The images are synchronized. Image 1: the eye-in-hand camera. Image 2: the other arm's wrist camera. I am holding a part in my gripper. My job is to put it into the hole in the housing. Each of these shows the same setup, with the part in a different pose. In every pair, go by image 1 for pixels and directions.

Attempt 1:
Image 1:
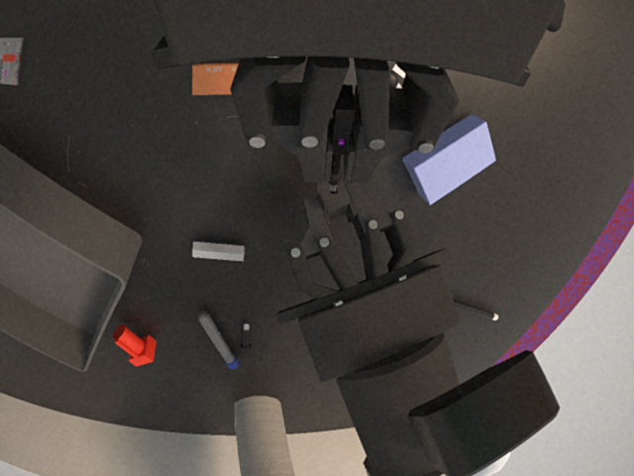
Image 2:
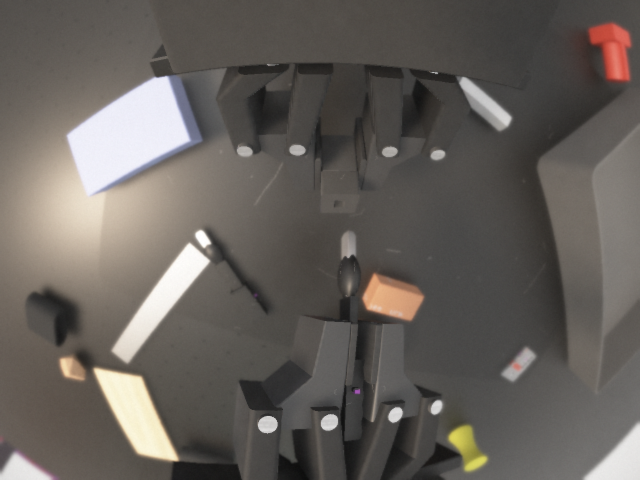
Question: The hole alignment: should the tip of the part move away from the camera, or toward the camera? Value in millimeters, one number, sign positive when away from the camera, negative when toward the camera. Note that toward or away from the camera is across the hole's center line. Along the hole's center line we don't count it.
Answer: +4.2
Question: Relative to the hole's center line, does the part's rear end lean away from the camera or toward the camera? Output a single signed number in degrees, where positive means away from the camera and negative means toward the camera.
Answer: +1.1

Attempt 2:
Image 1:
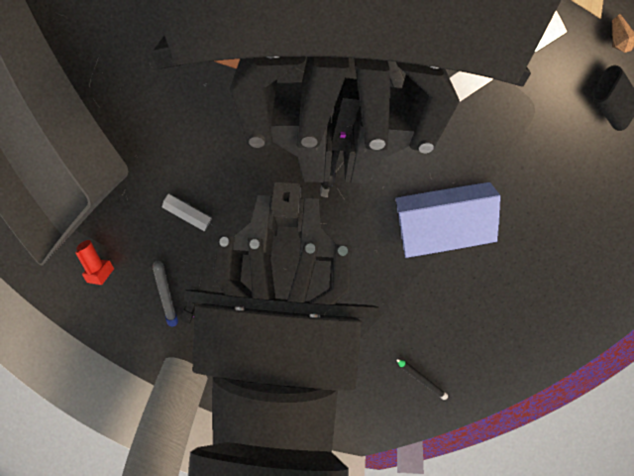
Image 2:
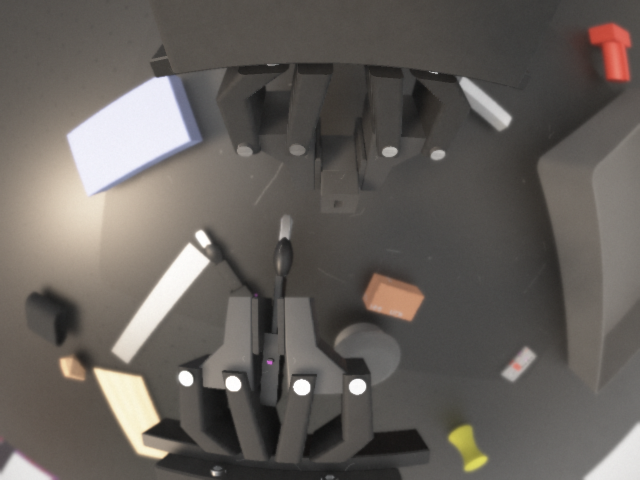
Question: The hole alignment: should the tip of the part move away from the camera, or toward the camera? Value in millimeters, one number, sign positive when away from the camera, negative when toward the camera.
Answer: +1.3
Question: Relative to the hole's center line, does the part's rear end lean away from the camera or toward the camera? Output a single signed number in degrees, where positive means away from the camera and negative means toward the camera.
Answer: +6.3

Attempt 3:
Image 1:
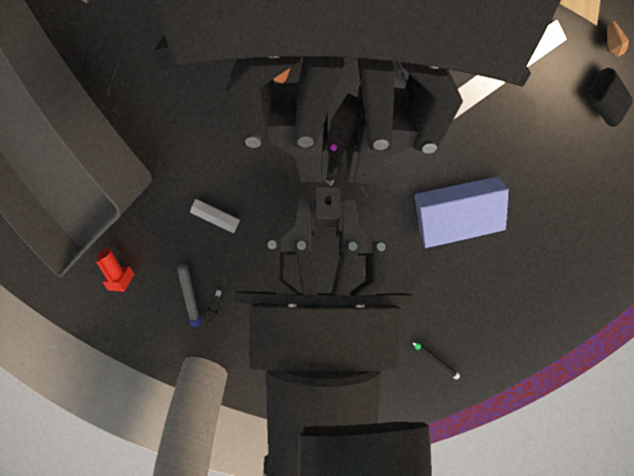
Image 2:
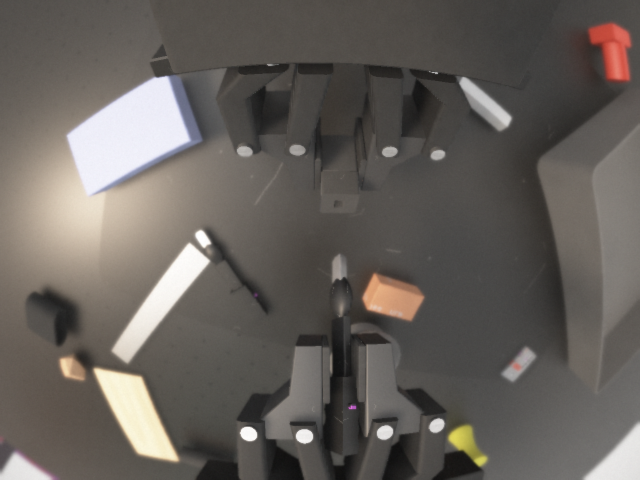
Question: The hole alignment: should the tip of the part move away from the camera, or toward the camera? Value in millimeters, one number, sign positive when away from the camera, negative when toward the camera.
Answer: -3.2
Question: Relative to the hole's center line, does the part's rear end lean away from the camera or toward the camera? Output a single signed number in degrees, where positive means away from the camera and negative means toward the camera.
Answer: -5.3

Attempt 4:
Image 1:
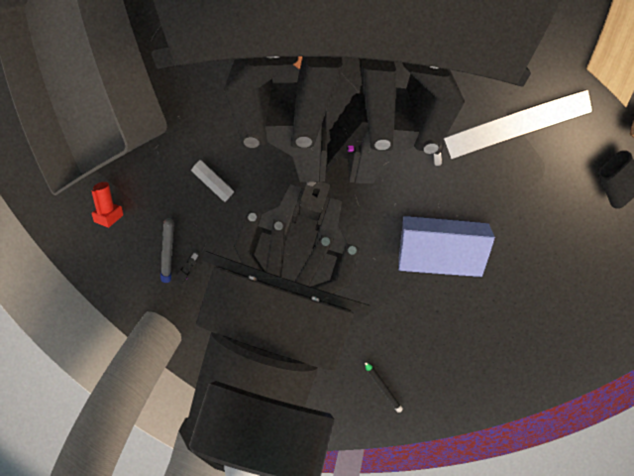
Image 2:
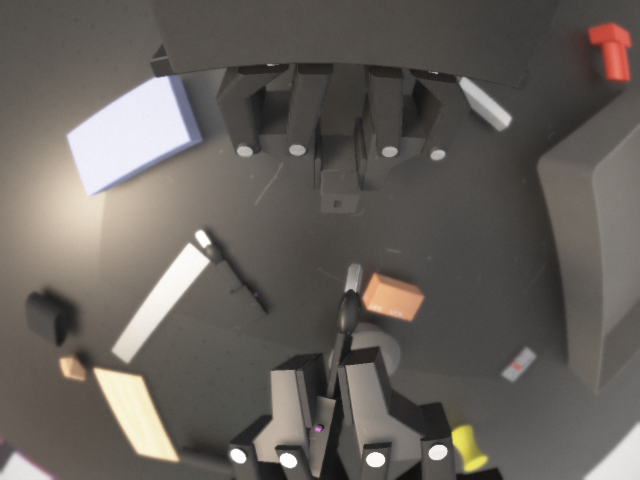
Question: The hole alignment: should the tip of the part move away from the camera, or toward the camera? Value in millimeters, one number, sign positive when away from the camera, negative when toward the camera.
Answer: +5.5
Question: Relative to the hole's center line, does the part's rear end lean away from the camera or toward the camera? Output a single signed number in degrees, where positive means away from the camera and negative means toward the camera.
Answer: -0.9

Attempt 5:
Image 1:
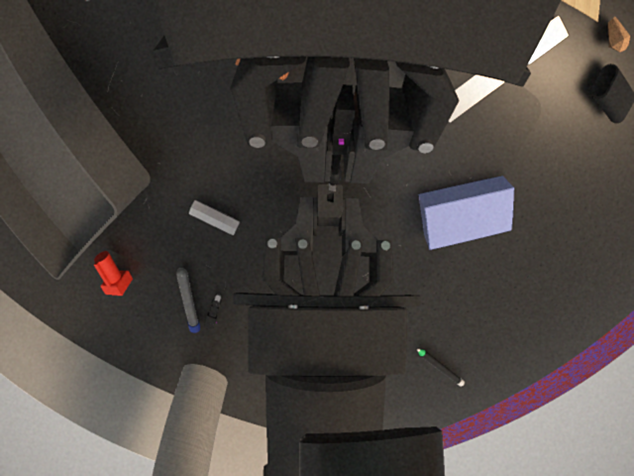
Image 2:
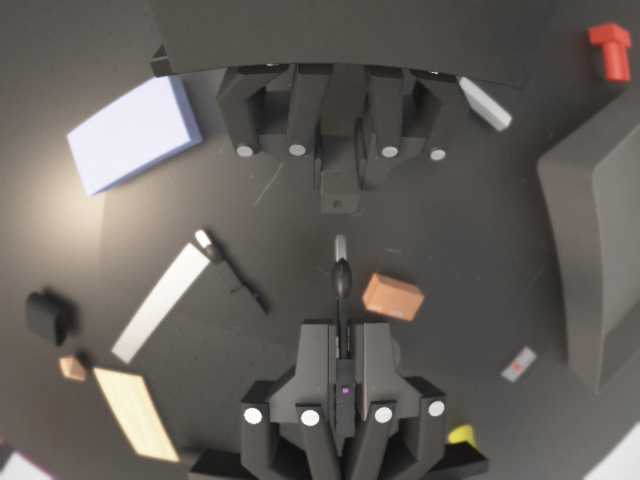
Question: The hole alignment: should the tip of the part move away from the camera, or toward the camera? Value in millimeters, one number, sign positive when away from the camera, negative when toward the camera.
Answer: 0.0
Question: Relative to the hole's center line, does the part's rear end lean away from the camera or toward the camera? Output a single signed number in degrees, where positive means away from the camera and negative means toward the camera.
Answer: 0.0
